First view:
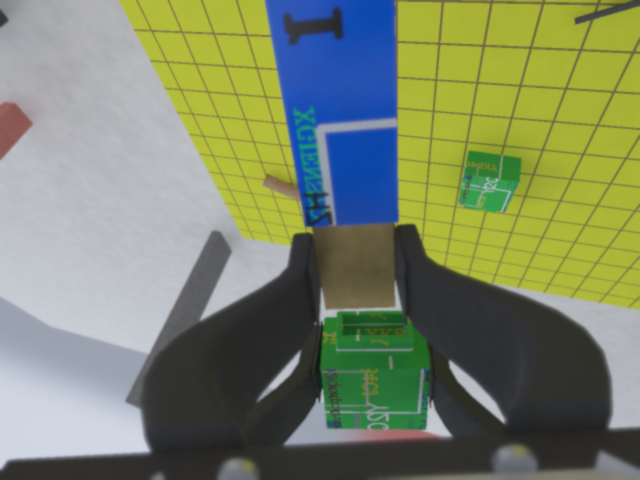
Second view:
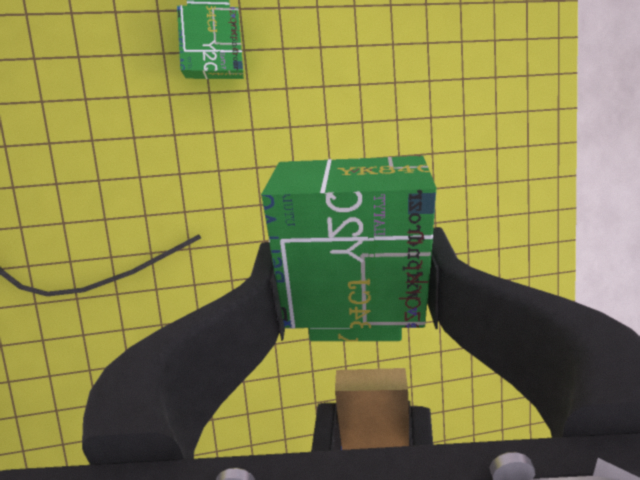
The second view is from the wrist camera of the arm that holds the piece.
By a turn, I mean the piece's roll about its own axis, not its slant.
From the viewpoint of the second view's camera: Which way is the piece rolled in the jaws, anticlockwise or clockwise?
Clockwise

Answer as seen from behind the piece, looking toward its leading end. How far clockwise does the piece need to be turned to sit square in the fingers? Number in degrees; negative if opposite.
-4
